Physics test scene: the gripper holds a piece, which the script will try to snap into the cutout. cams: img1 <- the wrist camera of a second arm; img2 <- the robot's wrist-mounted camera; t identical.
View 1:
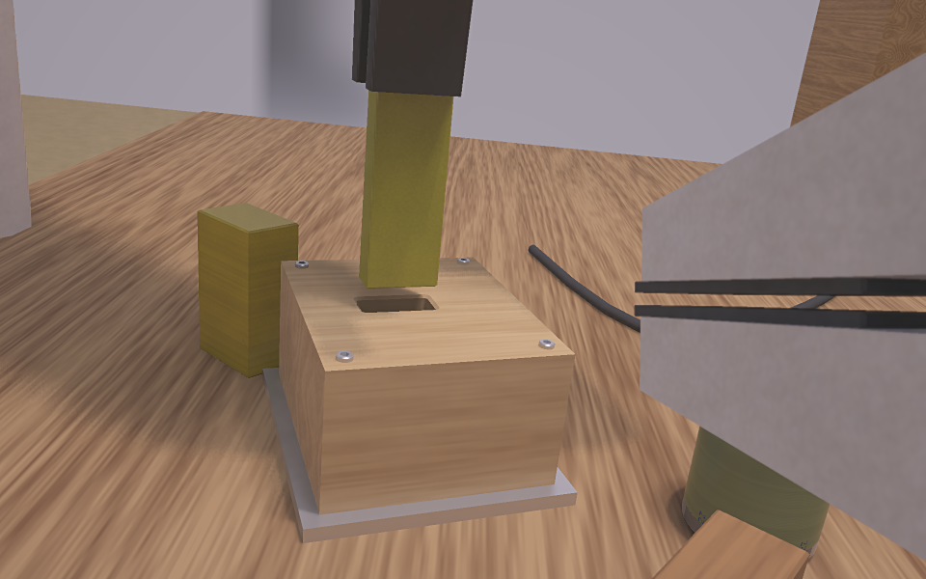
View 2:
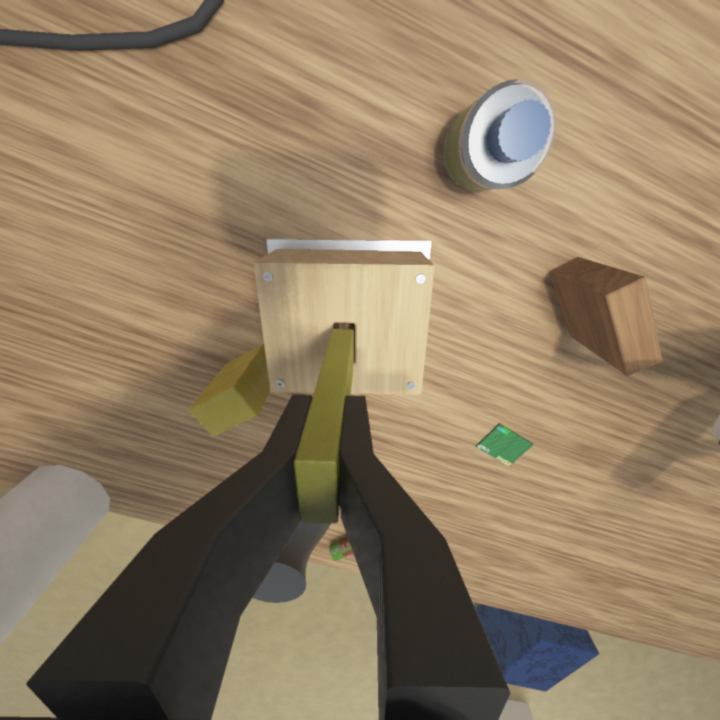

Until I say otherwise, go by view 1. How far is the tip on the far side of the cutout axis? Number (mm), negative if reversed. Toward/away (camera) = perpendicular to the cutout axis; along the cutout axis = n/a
0.2
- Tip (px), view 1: [397, 281]
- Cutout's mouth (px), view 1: [396, 303]
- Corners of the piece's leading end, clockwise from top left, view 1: [358, 277], [427, 275], [437, 286], [365, 289]
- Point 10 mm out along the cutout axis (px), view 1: [398, 269]
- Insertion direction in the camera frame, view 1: [-0.10, 0.93, 0.35]
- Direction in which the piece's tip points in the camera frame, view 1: [-0.09, 0.94, 0.34]
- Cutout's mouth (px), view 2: [344, 344]
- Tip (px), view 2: [343, 350]
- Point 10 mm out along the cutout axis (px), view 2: [342, 353]
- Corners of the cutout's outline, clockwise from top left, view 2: [332, 323], [355, 323], [355, 364], [334, 364]
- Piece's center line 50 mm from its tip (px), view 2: [330, 418]
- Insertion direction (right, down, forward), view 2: [0.01, -0.44, 0.90]
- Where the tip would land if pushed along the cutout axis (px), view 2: [343, 344]
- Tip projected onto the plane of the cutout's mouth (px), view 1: [396, 302]
